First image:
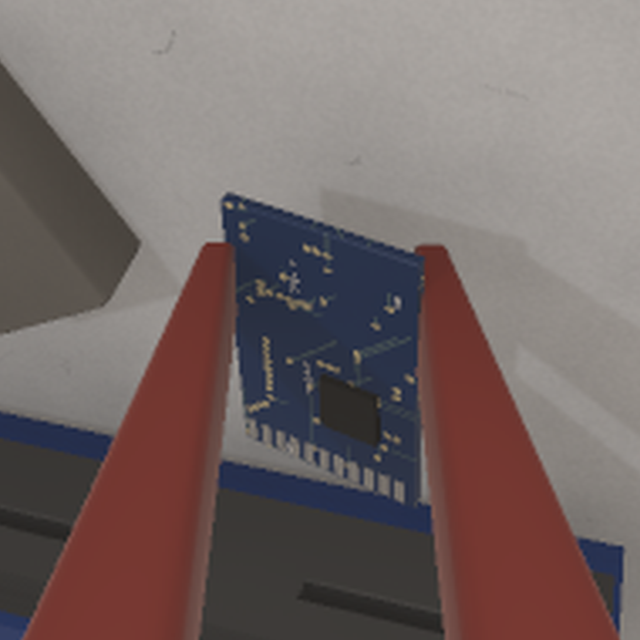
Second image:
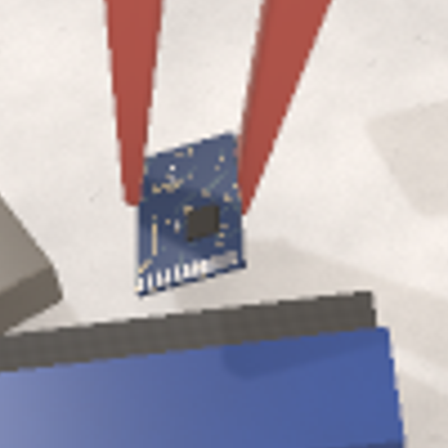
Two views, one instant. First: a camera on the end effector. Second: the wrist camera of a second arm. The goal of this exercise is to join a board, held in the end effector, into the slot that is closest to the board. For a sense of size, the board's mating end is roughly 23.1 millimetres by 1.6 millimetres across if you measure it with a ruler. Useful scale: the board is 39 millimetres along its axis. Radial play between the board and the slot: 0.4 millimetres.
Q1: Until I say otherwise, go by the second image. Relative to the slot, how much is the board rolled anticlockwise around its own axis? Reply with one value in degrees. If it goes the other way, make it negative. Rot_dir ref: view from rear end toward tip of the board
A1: -13
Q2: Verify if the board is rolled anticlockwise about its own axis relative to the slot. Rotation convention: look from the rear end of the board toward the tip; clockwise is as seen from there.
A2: No
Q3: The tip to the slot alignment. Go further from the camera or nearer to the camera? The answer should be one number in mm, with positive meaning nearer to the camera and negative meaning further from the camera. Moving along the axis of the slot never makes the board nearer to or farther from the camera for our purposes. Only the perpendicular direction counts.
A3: 6
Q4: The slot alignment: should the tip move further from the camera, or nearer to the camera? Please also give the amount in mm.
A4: Nearer, 6 mm
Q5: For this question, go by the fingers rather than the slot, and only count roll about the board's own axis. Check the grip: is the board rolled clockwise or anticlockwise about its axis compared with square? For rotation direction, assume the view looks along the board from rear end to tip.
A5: Clockwise
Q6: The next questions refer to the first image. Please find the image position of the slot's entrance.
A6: (392, 610)
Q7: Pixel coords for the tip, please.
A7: (331, 467)
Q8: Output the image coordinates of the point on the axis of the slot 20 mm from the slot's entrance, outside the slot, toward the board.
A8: (392, 514)
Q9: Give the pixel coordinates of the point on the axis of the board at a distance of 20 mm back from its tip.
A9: (325, 355)
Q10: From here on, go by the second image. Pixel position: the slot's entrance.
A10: (235, 332)
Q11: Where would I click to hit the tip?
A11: (190, 281)
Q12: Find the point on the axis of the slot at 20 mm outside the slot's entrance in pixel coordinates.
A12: (230, 254)
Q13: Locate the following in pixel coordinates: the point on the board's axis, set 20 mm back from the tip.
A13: (187, 210)
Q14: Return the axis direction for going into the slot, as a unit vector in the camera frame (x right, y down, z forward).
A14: [0.07, 0.80, -0.60]
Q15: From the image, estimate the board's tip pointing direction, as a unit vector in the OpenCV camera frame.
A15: [0.07, 0.80, -0.60]
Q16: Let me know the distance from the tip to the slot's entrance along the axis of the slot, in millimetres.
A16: 19 mm
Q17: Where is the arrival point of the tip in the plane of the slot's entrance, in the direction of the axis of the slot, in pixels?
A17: (193, 354)
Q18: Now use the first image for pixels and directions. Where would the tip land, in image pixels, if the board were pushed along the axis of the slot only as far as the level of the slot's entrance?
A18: (335, 557)
